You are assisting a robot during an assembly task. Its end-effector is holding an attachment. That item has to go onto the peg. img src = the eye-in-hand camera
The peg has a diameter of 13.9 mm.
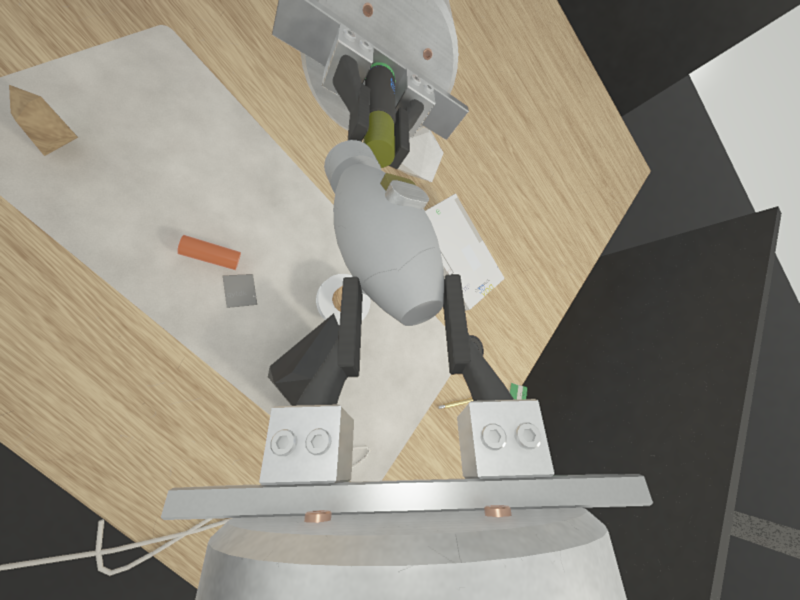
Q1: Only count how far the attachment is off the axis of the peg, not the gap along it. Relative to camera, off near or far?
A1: Far
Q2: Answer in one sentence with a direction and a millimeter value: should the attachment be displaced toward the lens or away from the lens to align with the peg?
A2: It should be displaced 2.2 mm toward the lens.
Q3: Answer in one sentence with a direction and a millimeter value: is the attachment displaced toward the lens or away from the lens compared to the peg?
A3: It is displaced 2.2 mm away from the lens.
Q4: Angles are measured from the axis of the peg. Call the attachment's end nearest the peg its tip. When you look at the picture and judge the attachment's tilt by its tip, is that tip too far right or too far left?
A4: The tip is too far left.
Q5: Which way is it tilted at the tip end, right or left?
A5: left
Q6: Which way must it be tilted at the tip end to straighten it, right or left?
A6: right
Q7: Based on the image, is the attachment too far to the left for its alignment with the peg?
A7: Yes
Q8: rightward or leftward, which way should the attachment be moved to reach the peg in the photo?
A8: rightward
